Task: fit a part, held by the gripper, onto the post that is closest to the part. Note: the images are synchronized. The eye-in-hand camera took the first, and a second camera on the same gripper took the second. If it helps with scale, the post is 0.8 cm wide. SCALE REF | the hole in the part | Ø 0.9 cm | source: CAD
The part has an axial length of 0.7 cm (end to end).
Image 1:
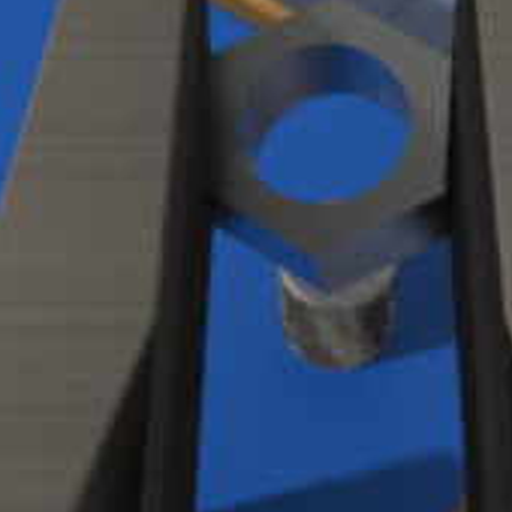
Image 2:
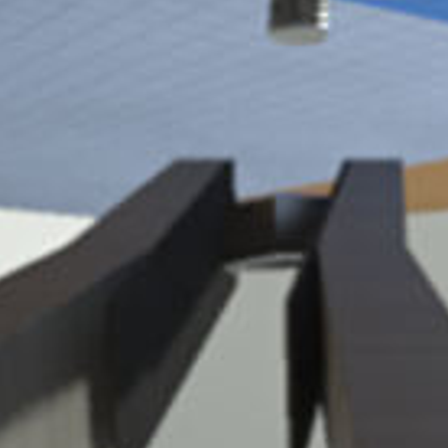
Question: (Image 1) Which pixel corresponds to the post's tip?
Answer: [337, 253]

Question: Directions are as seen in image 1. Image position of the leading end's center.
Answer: [338, 169]

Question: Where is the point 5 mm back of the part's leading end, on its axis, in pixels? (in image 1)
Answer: [328, 135]

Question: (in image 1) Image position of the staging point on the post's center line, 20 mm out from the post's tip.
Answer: [338, 126]

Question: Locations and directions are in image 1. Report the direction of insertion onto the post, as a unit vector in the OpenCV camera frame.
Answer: [0.00, 0.44, 0.90]

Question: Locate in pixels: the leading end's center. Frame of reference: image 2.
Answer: [281, 205]

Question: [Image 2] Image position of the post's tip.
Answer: [296, 37]

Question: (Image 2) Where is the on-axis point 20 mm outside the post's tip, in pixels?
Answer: [287, 194]

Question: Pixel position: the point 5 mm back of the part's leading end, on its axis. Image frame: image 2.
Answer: [283, 248]

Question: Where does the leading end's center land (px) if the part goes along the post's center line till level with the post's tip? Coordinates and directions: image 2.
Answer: [292, 29]

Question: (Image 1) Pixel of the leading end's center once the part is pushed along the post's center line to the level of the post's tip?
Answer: [337, 302]

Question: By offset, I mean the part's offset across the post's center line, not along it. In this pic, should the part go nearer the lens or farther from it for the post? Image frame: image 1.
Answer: Farther
